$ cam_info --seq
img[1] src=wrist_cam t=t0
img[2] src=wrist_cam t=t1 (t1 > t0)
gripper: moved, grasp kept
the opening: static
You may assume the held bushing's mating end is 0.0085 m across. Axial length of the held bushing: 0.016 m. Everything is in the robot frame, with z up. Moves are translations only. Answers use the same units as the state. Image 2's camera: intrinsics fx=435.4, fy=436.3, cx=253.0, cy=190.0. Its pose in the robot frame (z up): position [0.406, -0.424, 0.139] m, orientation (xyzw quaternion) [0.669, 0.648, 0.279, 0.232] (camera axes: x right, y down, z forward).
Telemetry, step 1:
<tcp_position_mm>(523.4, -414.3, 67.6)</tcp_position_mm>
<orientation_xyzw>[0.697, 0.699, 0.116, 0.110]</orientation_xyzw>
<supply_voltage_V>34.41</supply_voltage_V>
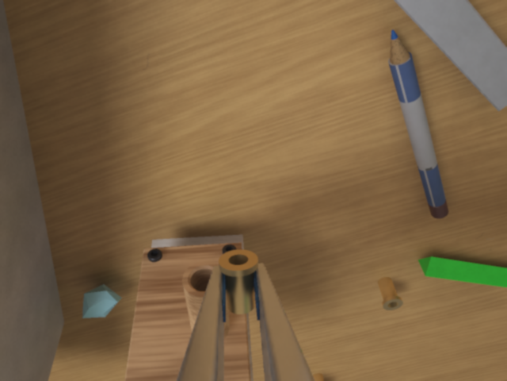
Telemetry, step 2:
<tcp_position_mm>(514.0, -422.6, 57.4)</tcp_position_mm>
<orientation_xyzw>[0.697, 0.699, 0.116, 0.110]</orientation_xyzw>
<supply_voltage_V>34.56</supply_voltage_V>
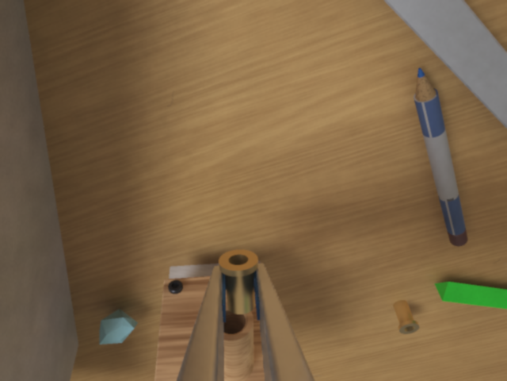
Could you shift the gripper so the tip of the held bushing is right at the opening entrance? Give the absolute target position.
(525.0, -425.9, 55.6)
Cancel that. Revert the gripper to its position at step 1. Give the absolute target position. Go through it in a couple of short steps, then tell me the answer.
Now at (514.0, -422.6, 57.4)
Move by (9.4, 8.3, 10.2)
x: 514.0 + 9.4 = 523.4
y: -422.6 + 8.3 = -414.3
z: 57.4 + 10.2 = 67.6
So: (523.4, -414.3, 67.6)
